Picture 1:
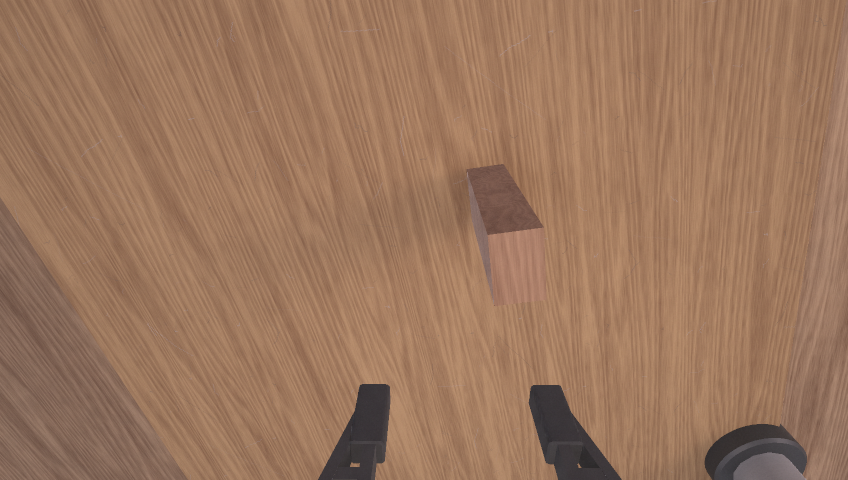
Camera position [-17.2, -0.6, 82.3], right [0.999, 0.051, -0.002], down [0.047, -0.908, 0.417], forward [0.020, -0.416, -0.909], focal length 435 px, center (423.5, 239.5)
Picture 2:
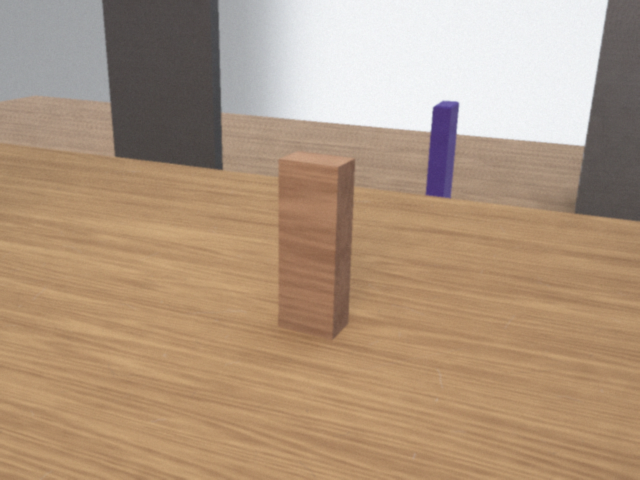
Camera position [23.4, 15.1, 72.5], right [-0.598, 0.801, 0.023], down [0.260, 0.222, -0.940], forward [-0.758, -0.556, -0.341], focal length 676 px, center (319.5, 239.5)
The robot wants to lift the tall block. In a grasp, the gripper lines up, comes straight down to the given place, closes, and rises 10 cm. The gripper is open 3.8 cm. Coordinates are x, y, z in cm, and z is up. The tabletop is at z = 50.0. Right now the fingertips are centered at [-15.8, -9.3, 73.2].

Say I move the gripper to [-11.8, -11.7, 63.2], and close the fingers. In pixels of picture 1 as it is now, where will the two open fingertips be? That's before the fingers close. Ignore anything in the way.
[481, 286] and [556, 286]

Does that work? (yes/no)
no
